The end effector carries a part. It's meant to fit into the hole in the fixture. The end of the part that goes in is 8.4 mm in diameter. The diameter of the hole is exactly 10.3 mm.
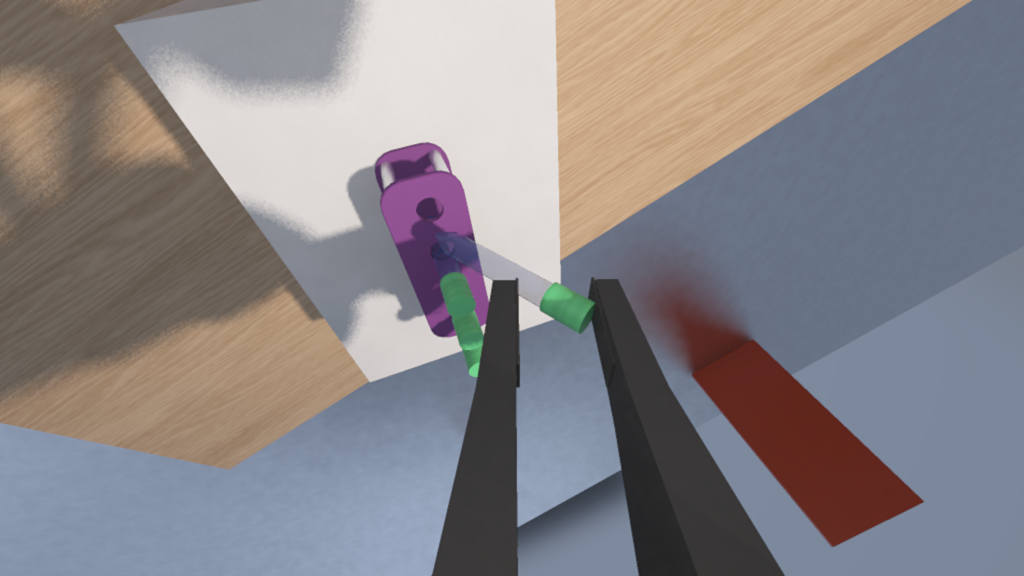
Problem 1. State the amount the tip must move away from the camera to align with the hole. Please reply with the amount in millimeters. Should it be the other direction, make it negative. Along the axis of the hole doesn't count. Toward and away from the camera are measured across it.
-3

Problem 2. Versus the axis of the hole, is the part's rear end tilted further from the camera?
yes

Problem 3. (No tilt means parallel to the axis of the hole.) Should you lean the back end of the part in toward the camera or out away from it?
toward

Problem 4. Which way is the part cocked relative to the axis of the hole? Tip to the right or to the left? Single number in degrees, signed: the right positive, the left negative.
-32.5

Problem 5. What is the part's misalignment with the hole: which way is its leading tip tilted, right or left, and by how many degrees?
Left, 32.5 degrees

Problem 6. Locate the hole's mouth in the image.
(430, 210)

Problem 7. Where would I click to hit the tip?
(436, 234)

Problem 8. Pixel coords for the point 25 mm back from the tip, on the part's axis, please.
(490, 264)

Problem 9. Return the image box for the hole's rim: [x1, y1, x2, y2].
[416, 197, 443, 222]

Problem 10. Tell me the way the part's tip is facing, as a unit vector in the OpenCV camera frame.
[-0.79, -0.45, 0.41]

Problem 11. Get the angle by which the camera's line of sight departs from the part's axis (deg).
51.7

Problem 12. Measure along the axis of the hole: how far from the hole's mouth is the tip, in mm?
13 mm

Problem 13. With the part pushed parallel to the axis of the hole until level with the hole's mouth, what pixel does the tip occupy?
(430, 216)

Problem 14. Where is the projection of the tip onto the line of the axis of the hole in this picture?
(436, 228)
